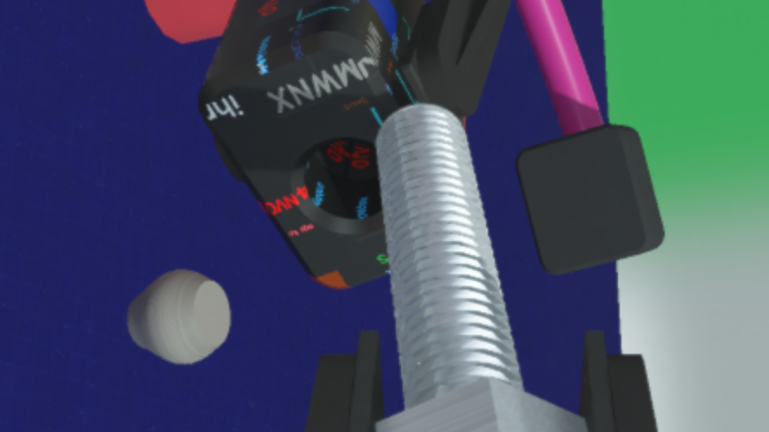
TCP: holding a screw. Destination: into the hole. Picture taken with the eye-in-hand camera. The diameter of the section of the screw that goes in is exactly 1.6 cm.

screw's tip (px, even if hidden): (420, 141)
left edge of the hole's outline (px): (302, 181)
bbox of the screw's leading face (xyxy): [378, 104, 462, 176]
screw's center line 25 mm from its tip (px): (434, 224)
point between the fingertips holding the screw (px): (481, 376)
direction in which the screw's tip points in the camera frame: [-0.15, -0.60, 0.79]
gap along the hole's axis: 1.1 mm
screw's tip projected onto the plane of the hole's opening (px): (420, 137)
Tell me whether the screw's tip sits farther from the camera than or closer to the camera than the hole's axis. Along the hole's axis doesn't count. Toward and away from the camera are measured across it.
closer
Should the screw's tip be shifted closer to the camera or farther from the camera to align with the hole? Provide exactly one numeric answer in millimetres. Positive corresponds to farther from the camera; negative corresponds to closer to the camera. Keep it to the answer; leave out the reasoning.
12.1
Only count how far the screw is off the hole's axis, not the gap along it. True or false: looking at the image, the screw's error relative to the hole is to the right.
True
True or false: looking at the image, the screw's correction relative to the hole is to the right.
False
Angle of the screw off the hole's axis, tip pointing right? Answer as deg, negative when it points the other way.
-7.5
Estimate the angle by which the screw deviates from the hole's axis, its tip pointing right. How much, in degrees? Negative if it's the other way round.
-7.5
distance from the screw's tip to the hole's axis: 16.6 mm
